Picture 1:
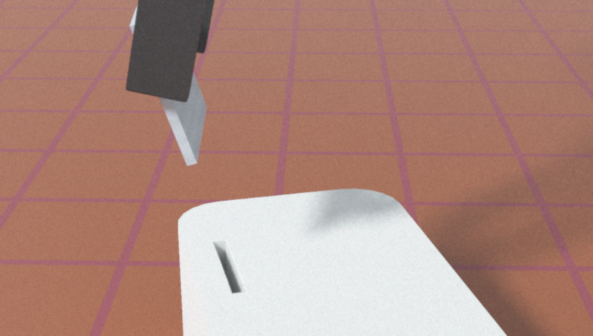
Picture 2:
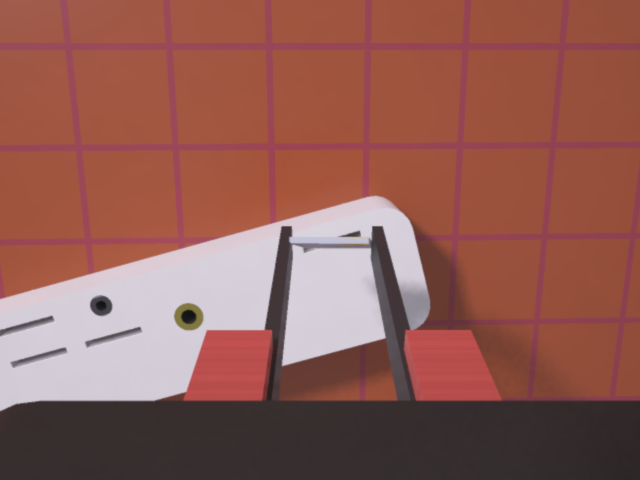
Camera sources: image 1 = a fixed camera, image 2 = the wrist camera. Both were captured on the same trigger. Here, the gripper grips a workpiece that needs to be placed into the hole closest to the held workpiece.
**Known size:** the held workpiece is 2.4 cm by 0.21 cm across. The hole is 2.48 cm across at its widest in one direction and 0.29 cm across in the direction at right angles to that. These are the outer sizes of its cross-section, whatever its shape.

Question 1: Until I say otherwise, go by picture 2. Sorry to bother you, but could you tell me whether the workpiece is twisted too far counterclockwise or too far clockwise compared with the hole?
Clockwise

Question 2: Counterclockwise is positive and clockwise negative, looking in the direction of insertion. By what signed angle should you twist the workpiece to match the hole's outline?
+15°

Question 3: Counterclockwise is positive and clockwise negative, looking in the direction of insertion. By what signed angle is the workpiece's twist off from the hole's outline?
-15°

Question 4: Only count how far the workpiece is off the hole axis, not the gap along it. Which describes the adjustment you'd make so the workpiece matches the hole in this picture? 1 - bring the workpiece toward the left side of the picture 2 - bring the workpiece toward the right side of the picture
1

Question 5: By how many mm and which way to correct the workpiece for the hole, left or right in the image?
0.7 mm left

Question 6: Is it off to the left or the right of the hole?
right

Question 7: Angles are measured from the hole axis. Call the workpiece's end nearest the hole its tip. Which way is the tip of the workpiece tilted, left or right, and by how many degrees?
Right, 9 degrees

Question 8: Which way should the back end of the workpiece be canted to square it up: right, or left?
It should be canted right.

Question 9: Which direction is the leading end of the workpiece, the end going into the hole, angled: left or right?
right

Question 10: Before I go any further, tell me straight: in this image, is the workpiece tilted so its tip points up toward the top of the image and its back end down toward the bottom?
No

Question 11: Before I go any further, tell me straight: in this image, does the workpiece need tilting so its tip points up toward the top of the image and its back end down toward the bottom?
Yes

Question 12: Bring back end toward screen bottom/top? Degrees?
Toward screen bottom, 16°

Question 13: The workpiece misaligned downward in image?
No
